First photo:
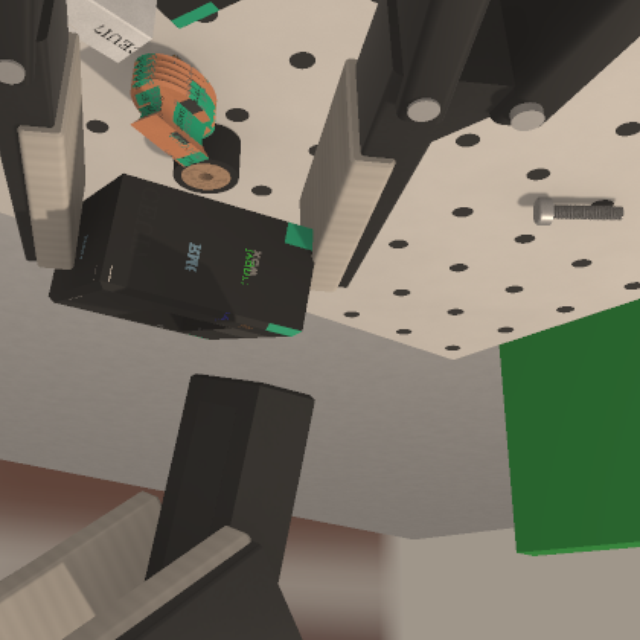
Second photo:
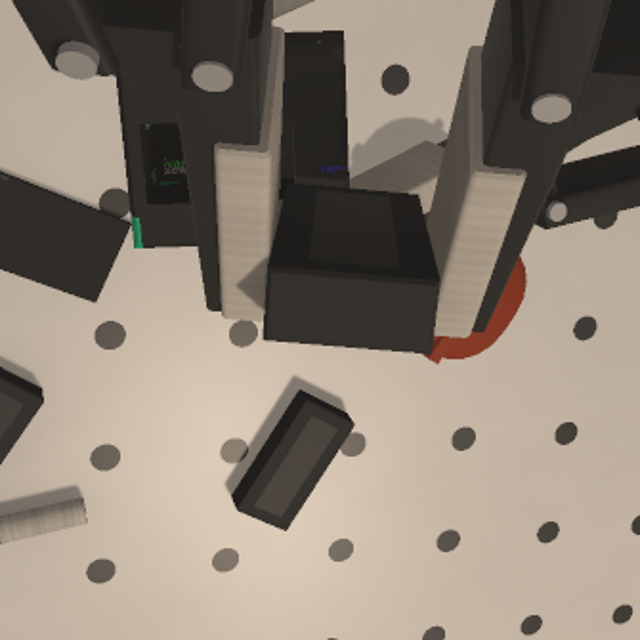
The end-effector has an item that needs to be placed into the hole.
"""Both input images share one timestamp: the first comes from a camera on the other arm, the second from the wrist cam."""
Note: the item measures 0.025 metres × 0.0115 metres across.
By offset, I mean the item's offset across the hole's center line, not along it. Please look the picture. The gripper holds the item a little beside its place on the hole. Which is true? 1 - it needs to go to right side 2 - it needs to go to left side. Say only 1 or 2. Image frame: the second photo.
2
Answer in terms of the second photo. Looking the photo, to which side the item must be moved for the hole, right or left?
Left
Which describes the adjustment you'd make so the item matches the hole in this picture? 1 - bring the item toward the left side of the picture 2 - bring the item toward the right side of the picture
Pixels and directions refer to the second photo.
1
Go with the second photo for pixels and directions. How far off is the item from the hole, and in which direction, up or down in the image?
8 mm down
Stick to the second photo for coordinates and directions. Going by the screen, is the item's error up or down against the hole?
The error is down on the screen.
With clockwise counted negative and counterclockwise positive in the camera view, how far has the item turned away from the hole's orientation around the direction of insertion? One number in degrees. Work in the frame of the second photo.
-7°
